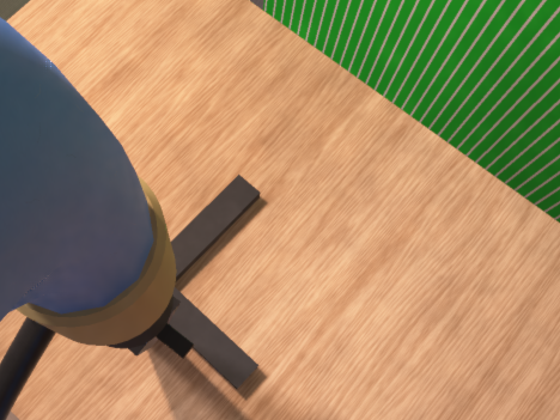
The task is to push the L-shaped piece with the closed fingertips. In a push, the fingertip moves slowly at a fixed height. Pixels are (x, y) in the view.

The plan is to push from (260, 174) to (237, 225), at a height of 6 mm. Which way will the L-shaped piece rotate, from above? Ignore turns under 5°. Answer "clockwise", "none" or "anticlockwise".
none
